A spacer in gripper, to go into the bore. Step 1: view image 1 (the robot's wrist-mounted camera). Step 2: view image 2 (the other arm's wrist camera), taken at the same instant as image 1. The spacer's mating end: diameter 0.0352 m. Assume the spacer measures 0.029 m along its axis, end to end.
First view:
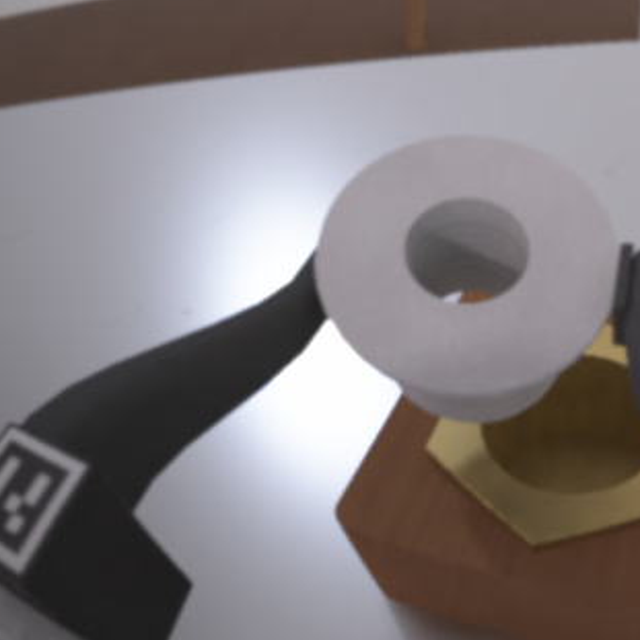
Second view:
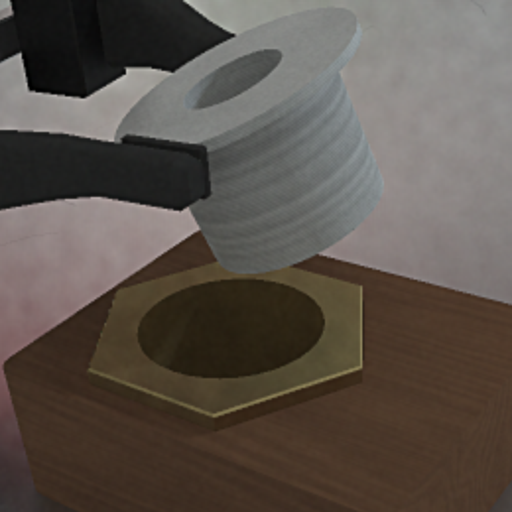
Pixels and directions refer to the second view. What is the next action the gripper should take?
Tilt the spacer's top 21° right, pivoting on its bottom. Move the spacer 14.3 mm left and 14.0 mm towards the camera. Then guide it straight in.
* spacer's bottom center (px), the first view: (472, 335)
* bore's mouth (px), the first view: (573, 417)
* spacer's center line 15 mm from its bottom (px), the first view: (469, 295)
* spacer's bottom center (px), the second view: (297, 217)
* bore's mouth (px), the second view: (230, 325)
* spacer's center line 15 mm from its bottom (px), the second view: (265, 149)
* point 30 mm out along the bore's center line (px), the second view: (216, 175)
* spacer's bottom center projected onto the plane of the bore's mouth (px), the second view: (300, 283)
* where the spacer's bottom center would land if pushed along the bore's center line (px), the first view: (482, 387)

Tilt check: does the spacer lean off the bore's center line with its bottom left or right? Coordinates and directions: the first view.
left

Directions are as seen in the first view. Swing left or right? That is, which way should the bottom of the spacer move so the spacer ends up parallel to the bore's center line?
right
